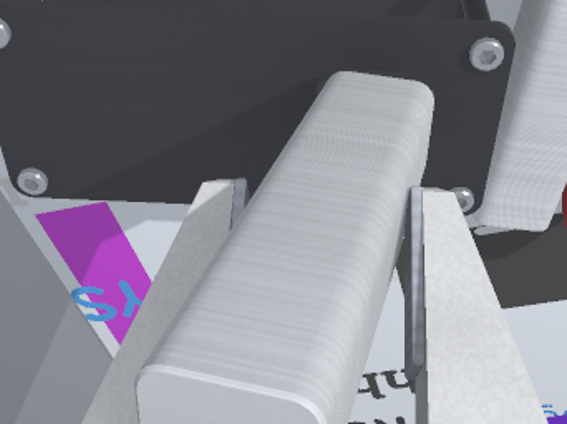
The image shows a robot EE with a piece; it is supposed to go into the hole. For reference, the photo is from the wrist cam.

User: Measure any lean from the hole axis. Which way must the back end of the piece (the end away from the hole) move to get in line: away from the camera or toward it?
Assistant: Away from the camera
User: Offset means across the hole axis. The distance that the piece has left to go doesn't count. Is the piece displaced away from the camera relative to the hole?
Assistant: No
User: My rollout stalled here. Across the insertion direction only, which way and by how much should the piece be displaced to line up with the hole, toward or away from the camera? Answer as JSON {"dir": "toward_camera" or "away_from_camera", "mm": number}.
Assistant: {"dir": "away_from_camera", "mm": 3.9}
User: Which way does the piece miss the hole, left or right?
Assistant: right
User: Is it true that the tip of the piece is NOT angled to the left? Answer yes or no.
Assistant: yes
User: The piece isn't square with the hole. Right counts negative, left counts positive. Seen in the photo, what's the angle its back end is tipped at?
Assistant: 11.8°
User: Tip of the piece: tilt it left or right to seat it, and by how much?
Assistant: Left by 11.8°
